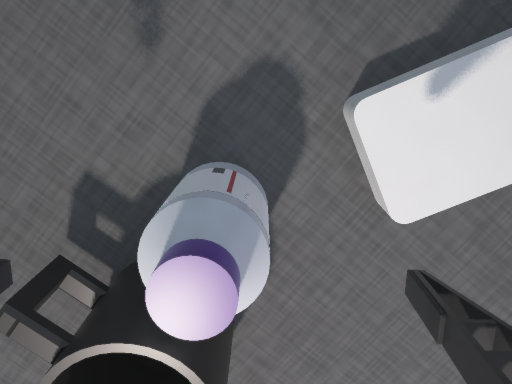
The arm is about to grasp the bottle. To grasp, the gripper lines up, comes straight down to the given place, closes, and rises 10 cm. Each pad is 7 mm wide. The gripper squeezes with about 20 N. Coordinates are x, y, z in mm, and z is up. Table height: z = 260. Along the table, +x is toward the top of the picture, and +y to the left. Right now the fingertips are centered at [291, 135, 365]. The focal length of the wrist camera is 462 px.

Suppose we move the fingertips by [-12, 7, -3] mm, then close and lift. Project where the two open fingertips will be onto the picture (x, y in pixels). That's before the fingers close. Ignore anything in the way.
[0, 305] and [375, 314]

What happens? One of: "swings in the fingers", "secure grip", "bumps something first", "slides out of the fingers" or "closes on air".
closes on air

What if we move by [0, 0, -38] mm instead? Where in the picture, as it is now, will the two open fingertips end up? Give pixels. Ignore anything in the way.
[70, 227] and [374, 234]

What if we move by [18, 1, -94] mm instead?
[110, 152] and [344, 157]

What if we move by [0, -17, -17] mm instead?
[94, 248] and [442, 257]
